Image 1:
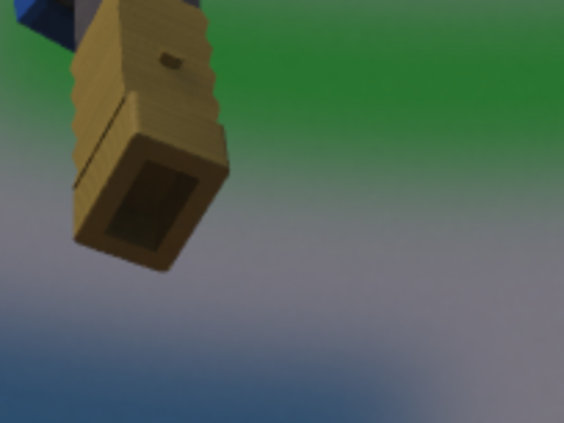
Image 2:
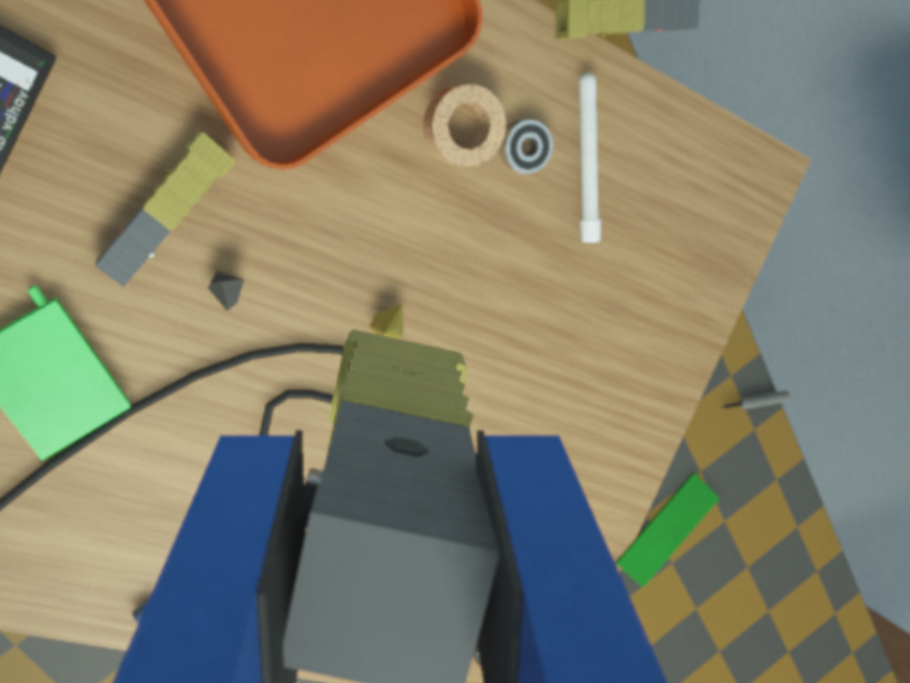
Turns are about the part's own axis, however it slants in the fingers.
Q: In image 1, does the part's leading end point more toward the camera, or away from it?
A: Toward
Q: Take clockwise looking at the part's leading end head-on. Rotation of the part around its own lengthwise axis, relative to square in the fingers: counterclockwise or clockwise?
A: Counterclockwise
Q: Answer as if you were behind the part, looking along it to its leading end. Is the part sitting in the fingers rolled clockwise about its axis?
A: Yes
